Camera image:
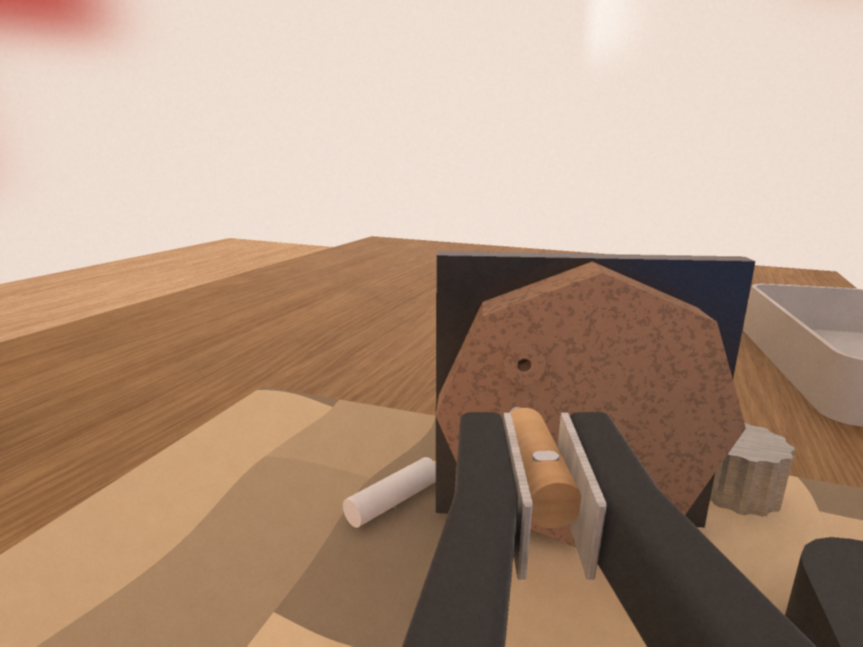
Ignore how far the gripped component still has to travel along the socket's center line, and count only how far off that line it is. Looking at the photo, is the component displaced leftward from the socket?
Yes

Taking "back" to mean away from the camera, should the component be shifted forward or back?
forward

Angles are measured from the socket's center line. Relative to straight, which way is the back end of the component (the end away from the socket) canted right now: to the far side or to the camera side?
Far side

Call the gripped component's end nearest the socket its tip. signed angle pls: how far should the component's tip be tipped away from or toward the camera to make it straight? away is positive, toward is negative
+3°

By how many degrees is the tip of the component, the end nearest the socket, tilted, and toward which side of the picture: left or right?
8° to the left

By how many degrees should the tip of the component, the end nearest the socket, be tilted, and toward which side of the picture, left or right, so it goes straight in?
8° to the right
